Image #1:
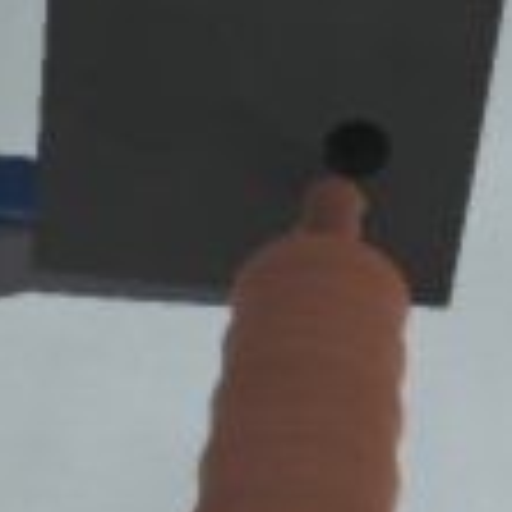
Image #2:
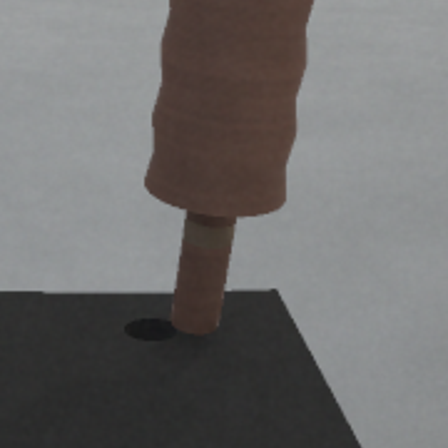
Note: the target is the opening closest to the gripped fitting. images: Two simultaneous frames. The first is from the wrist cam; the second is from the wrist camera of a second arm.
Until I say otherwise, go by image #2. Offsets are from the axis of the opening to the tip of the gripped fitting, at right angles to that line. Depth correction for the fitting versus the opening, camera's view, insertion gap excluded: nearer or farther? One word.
farther
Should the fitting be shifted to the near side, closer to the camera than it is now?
No
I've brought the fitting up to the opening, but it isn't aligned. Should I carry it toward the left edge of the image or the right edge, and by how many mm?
The left edge, 3.6 mm
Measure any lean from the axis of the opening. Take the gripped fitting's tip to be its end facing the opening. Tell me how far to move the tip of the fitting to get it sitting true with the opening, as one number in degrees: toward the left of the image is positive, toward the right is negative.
-5°
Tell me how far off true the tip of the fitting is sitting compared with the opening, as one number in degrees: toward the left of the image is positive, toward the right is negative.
5°
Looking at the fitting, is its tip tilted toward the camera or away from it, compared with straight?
away
